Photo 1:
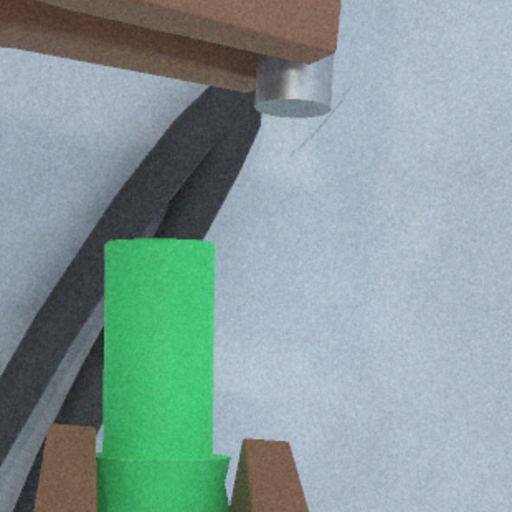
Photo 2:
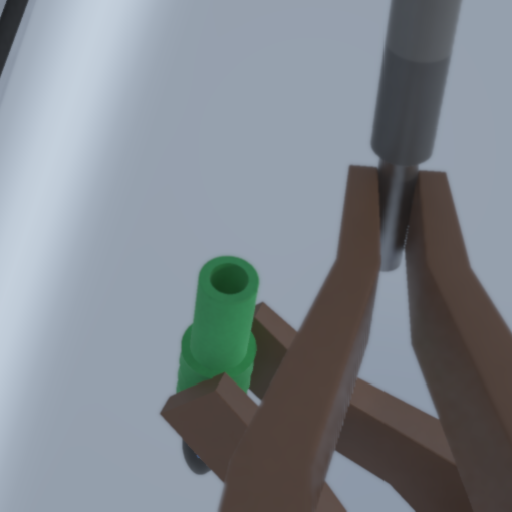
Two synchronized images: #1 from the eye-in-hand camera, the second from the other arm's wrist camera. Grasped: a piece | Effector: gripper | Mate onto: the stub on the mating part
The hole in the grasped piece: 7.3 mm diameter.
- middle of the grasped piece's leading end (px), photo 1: (160, 241)
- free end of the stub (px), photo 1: (292, 108)
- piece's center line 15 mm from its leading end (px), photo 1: (158, 386)
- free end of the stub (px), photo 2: (382, 258)
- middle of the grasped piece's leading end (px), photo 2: (229, 278)
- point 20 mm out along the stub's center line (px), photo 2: (370, 331)
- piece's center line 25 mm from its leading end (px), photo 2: (217, 354)
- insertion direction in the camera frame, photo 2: [0.07, -0.77, -0.64]
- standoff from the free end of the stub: 8.4 mm
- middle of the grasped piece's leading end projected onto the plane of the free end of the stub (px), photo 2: (230, 246)
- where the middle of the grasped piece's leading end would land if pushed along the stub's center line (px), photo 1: (165, 162)
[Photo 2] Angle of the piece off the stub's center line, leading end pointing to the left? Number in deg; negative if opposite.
-5
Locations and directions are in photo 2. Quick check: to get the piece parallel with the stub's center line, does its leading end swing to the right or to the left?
left
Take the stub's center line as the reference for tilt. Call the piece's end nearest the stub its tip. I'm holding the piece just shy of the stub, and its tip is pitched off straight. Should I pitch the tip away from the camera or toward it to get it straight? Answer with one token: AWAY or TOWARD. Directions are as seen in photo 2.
AWAY
